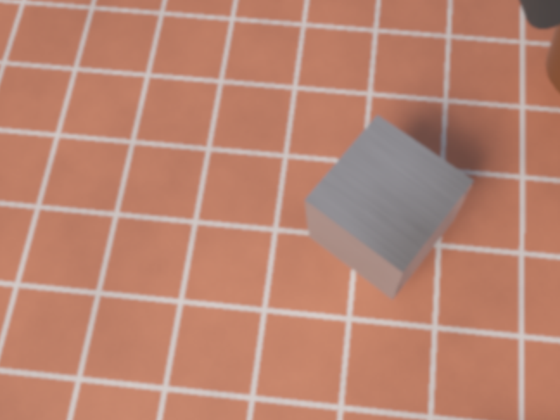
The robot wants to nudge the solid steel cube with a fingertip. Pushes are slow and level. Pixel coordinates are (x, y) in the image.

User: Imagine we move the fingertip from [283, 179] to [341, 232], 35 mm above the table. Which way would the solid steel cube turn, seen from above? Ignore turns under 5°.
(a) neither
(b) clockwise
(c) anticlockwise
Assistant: c
